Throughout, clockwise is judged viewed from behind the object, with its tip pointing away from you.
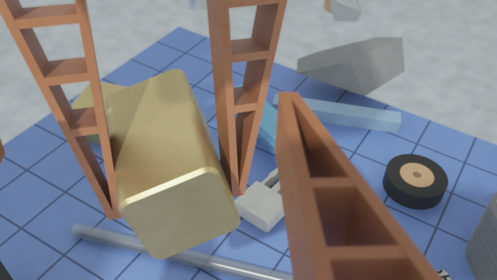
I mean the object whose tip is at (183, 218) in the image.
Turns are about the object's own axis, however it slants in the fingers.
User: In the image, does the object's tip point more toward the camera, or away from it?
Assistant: toward
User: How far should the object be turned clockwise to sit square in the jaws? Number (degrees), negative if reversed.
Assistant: -18
